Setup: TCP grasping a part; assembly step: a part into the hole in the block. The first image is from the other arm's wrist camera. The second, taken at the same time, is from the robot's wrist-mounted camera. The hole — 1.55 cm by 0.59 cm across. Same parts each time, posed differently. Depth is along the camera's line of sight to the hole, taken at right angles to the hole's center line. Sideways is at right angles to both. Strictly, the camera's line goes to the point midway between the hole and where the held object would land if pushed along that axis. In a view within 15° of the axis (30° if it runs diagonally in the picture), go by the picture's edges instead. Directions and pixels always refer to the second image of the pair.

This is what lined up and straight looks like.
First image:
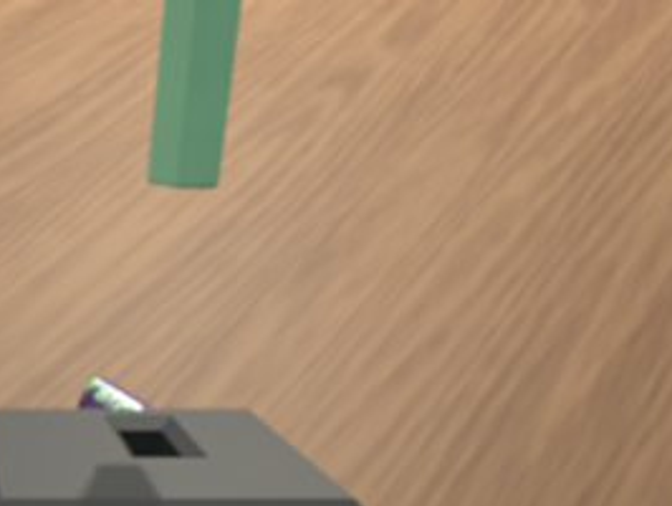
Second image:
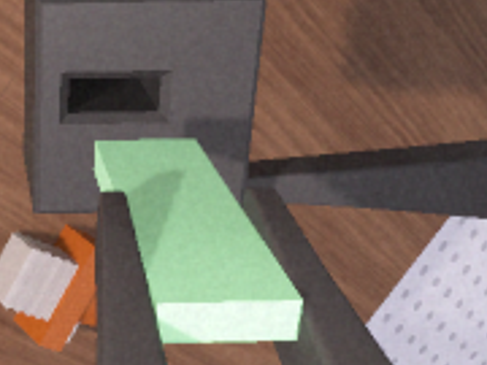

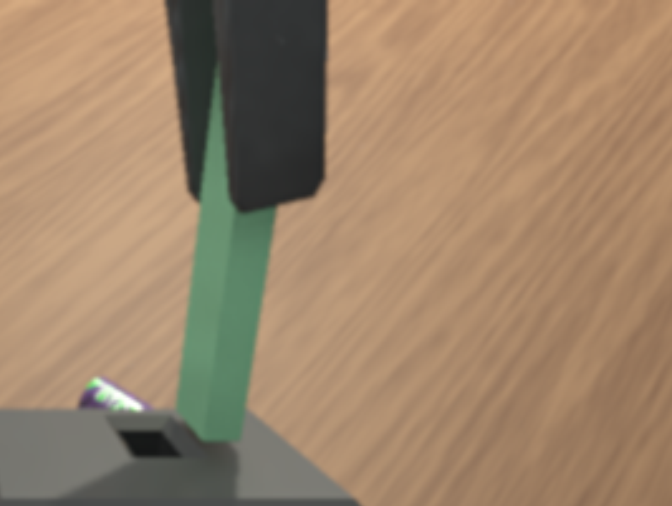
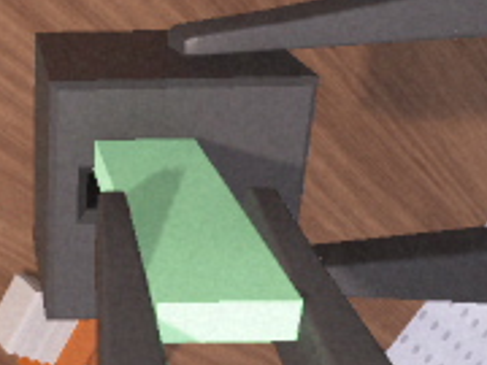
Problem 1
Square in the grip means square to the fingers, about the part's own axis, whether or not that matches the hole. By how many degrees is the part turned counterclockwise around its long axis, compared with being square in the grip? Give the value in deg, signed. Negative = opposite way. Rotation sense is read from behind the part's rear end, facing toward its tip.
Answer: 0
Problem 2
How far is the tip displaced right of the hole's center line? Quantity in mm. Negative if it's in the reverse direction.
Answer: 2.7
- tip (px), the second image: (143, 154)
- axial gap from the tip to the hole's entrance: 1.0 mm

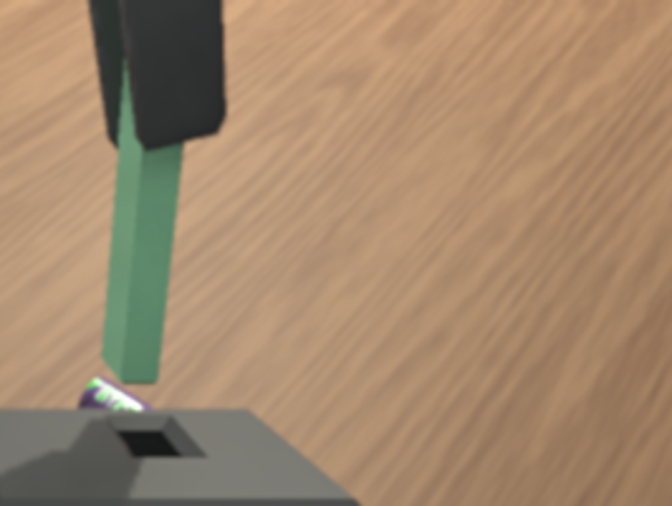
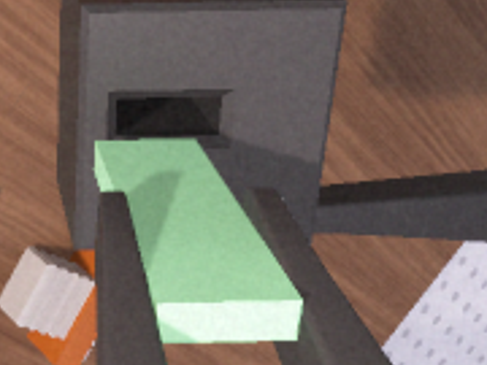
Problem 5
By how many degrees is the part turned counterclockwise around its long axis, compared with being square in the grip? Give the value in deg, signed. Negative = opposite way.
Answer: 0
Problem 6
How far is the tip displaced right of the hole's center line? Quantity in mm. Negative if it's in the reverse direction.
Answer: -5.6
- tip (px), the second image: (143, 154)
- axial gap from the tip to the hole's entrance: 6.7 mm

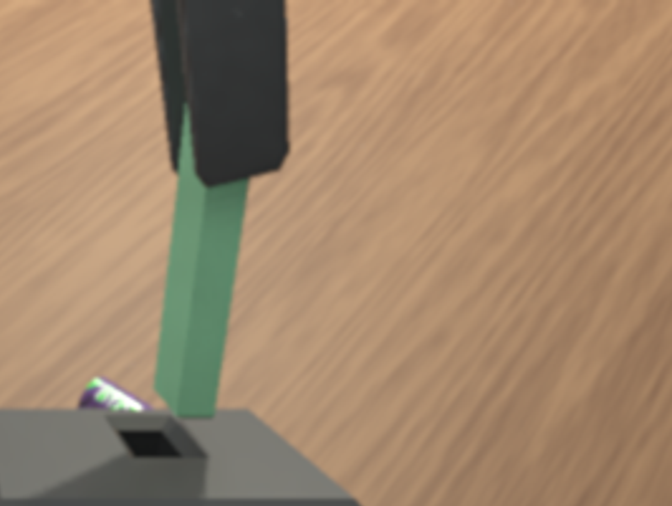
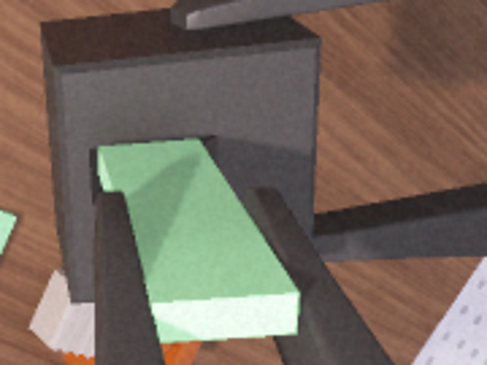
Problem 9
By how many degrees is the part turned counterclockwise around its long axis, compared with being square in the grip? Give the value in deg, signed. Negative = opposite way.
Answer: 4
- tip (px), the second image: (148, 157)
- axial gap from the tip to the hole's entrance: 3.5 mm

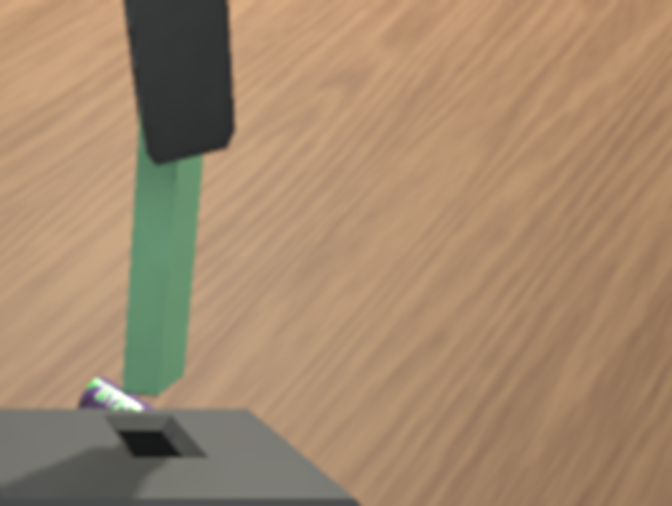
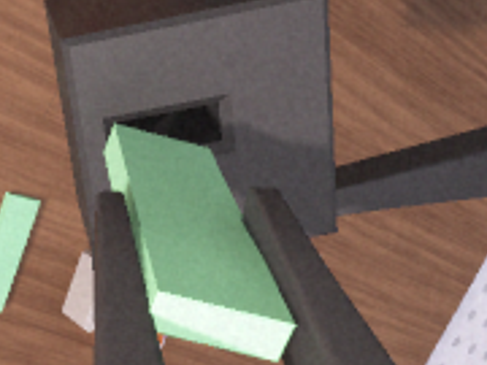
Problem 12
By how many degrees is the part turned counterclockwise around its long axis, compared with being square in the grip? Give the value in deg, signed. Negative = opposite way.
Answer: -15
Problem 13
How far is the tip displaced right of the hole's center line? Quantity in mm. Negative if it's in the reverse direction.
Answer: -2.7
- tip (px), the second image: (156, 149)
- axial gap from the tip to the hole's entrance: 5.3 mm

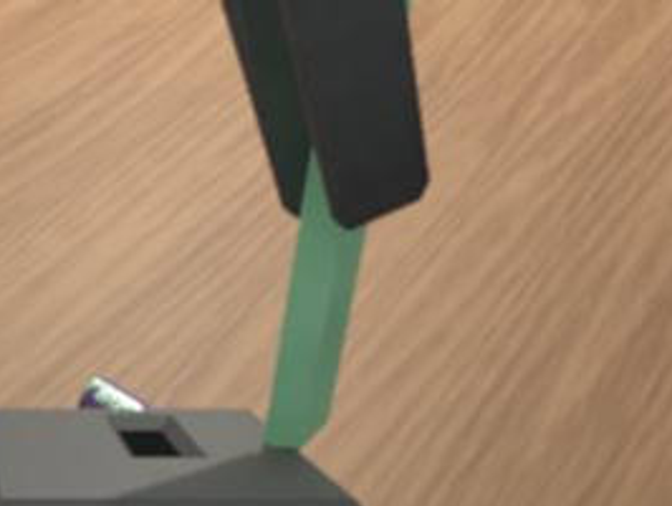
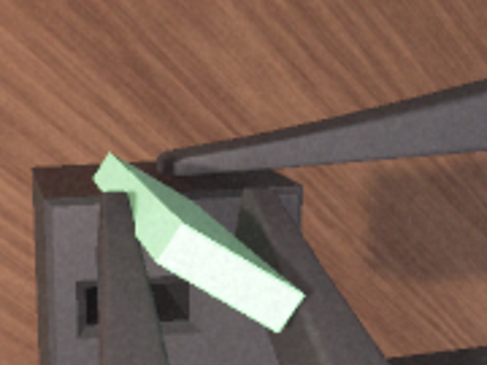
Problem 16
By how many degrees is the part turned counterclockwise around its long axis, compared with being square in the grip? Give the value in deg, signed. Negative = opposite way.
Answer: -31
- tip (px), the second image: (142, 189)
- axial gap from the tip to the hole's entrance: 0.2 mm
